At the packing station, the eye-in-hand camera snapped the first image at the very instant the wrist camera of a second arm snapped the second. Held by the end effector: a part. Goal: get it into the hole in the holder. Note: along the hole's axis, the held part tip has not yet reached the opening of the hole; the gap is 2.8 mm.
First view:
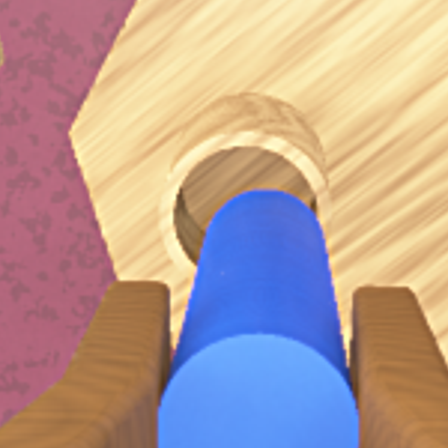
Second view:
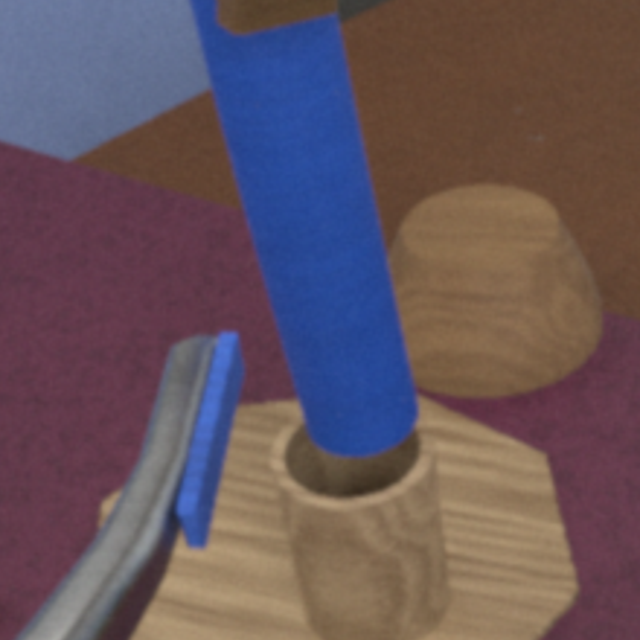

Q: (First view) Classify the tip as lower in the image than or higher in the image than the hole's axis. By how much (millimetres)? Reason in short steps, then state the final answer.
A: Tip at (264, 249), hole at (245, 217)
Gap along the axis ≈ 2.8 mm
Pushed straight in, it lands at (265, 244)
Its miss has a component of 26.9 px toward the bottom of the picture
Scale that way ≈ 6.75 px/mm
Offset = 26.9 / 6.75 = 4.0 mm
So: lower, 4.0 mm
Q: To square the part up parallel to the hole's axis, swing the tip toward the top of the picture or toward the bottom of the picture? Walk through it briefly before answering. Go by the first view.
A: Tip at (264, 249)
50 mm back along its center line: (262, 326)
If it were straight, that would be at (262, 365)
The difference has a component of 37.9 px toward the top of the picture
At about 8.46 px/mm, that's 37.9 / 8.46 = 4.5 mm
Its back end leans asin(4.5 / 50) = 5° that way, so its tip points toward the bottom of the picture
So: up
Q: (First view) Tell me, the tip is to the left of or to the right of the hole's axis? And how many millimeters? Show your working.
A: Tip at (264, 249), hole at (245, 217)
Gap along the axis ≈ 2.8 mm
Pushed straight in, it lands at (265, 244)
Its miss has a component of 19.3 px right
Scale that way ≈ 6.94 px/mm
Offset = 19.3 / 6.94 = 2.8 mm
So: right, 2.8 mm
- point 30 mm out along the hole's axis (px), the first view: (241, 275)
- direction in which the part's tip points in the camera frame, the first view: [0.01, -0.25, 0.97]
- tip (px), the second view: (362, 416)
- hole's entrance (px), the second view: (352, 450)
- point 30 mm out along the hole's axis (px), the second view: (327, 288)
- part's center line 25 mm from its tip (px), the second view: (330, 288)
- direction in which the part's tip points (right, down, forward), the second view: [0.11, 0.82, 0.56]
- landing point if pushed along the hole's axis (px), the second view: (364, 430)
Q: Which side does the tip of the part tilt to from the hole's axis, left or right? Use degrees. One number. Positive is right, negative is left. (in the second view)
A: 5
